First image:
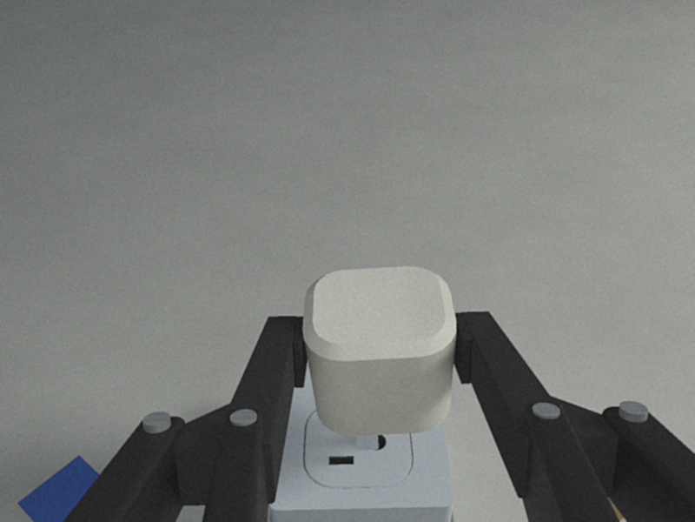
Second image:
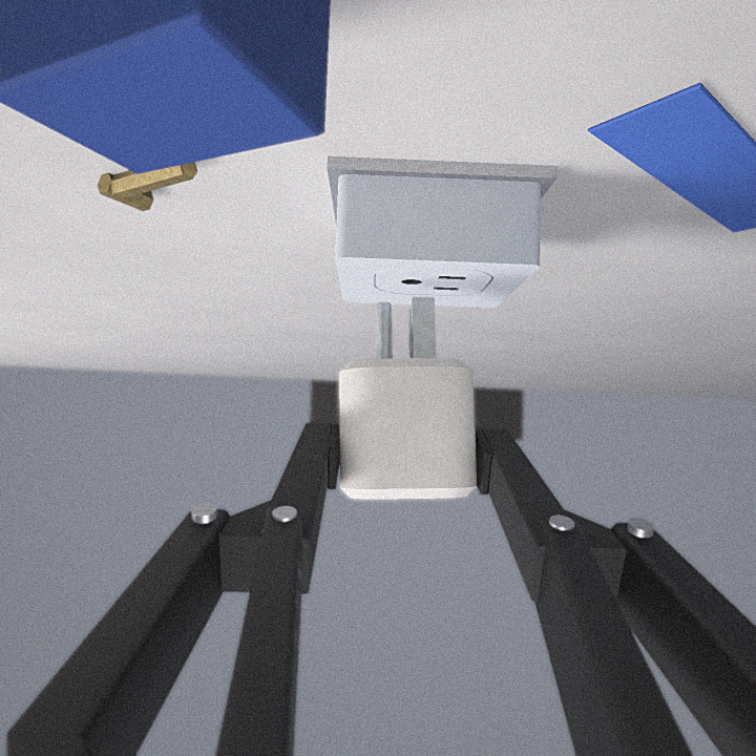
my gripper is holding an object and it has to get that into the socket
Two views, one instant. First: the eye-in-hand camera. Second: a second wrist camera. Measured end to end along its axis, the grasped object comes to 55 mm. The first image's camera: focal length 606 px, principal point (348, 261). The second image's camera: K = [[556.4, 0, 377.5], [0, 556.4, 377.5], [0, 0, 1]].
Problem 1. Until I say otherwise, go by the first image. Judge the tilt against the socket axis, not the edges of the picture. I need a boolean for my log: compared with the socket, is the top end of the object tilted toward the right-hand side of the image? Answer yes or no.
no
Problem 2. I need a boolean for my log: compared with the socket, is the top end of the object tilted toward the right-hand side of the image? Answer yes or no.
no
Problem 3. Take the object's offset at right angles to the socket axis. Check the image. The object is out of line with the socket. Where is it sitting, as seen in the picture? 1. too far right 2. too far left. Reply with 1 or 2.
1
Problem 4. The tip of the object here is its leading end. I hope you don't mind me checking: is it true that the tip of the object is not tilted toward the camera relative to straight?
Yes
